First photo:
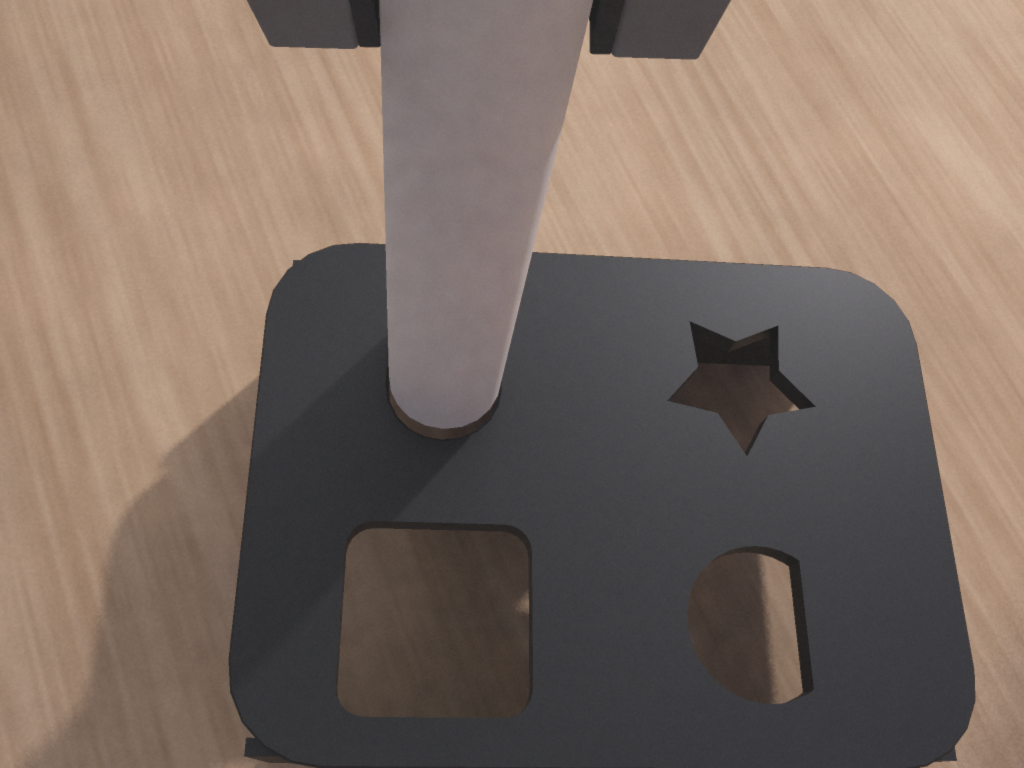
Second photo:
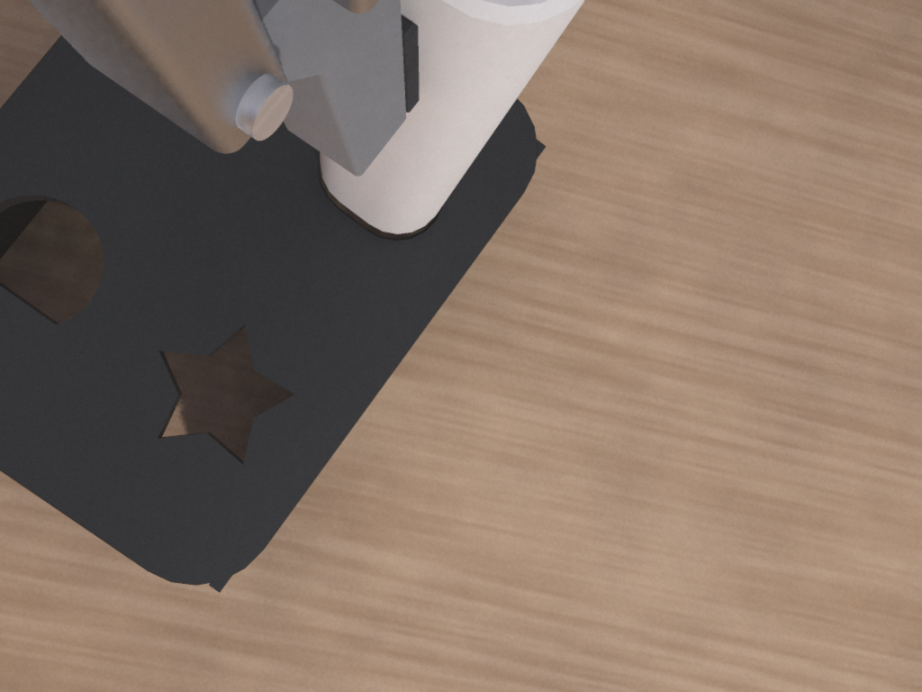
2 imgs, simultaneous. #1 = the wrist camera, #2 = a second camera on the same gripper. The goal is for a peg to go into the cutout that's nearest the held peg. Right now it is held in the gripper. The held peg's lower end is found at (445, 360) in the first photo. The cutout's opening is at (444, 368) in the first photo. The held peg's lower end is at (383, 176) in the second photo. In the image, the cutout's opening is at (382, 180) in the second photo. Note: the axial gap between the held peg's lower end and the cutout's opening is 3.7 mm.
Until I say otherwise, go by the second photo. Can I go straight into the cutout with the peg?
Yes. It's lined up and straight, so push it straight in.
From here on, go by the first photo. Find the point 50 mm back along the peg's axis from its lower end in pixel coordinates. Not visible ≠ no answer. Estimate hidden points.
(459, 219)
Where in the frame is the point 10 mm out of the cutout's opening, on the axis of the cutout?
(446, 346)
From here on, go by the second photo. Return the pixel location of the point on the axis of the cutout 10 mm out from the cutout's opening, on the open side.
(385, 169)
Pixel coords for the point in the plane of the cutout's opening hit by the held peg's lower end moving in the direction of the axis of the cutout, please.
(381, 180)
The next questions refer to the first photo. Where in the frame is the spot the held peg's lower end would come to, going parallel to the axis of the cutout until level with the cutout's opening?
(444, 368)
